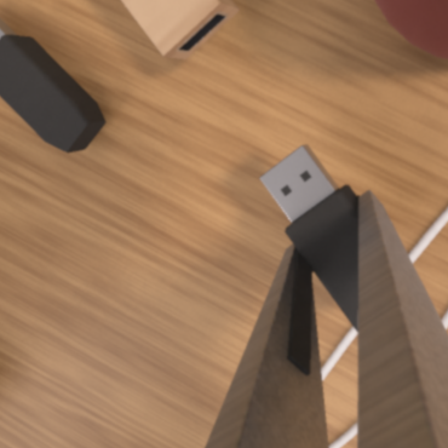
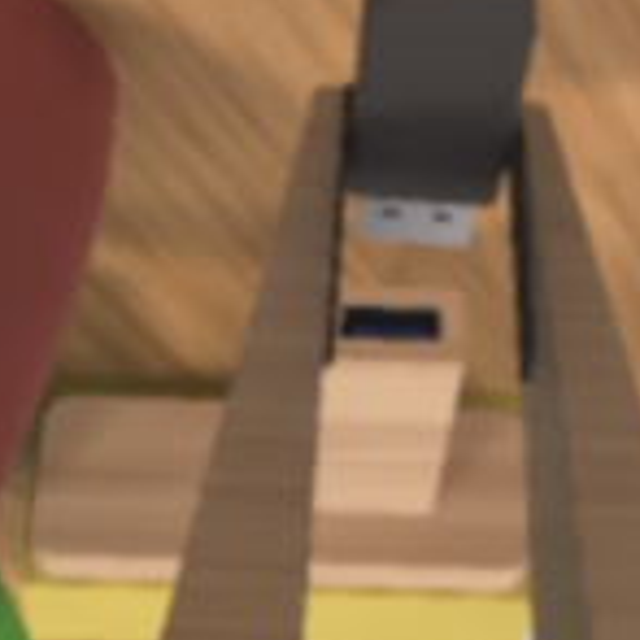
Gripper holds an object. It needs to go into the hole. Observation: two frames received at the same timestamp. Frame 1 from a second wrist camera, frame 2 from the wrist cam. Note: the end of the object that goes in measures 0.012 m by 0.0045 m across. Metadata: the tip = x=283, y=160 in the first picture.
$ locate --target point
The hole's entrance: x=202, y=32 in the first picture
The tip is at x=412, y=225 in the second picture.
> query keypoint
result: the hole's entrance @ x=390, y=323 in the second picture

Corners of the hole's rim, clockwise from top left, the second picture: x=340, y=304, x=440, y=308, x=441, y=343, x=340, y=339
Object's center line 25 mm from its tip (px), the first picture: x=351, y=254
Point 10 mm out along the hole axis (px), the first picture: x=228, y=68
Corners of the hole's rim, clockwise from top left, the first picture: x=177, y=49, x=217, y=13, x=226, y=16, x=188, y=51
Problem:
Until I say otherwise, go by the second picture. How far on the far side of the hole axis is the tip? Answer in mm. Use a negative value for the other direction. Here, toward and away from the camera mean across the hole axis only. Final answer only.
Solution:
-8.6
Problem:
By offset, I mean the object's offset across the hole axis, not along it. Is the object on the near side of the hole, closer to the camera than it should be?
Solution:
Yes
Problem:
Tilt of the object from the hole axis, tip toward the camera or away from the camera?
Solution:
Away
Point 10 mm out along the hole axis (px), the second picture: x=397, y=280
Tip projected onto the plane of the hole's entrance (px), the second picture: x=388, y=385
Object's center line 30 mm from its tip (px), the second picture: x=440, y=54
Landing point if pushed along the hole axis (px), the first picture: x=184, y=28
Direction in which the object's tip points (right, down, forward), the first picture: [-0.59, -0.81, -0.01]
